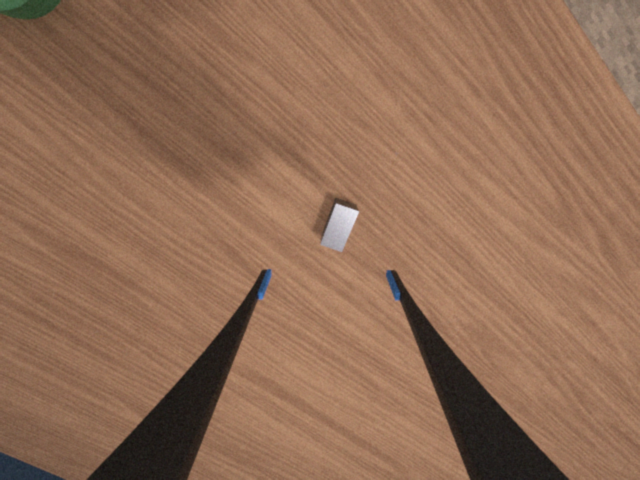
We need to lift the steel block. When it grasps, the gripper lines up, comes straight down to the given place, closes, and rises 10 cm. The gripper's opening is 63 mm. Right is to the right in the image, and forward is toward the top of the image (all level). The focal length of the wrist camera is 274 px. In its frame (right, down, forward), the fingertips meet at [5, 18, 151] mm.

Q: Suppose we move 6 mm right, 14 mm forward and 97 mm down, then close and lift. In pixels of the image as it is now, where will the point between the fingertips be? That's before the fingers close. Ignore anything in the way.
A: [336, 201]

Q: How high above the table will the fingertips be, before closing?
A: 8 mm

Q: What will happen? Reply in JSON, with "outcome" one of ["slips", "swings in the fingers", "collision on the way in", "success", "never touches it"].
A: {"outcome": "slips"}

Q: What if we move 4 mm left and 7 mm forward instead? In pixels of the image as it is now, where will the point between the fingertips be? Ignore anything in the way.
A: [320, 261]

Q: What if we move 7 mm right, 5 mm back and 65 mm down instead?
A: [337, 236]
